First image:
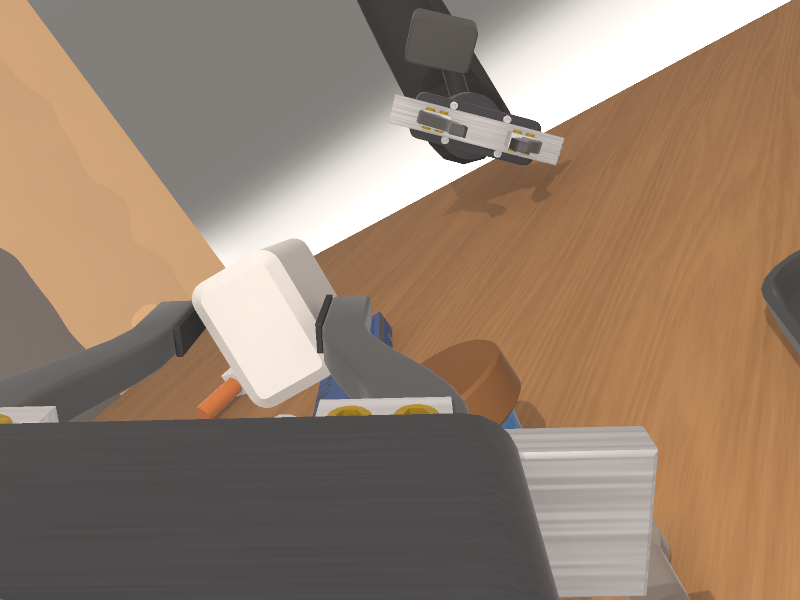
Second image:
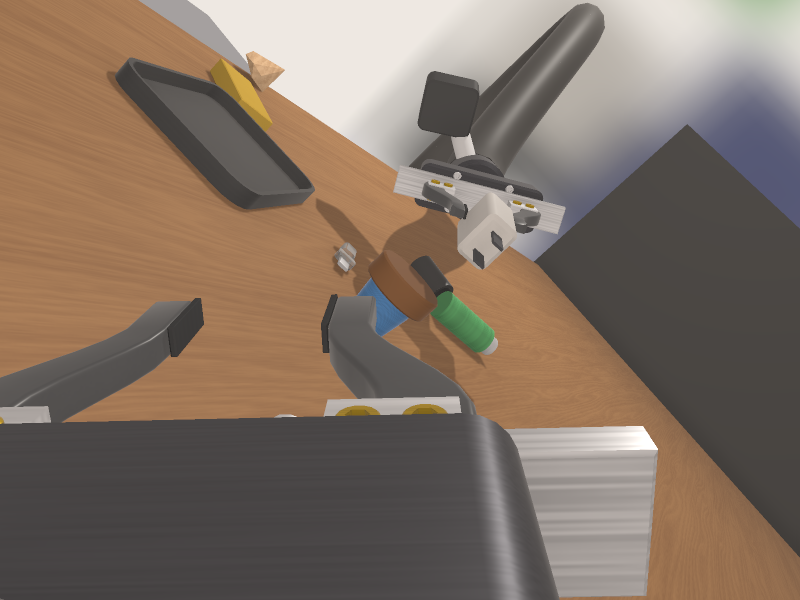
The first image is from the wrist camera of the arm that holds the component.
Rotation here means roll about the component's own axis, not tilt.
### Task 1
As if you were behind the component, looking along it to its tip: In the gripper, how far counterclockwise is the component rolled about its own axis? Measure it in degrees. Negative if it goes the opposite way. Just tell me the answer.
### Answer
28
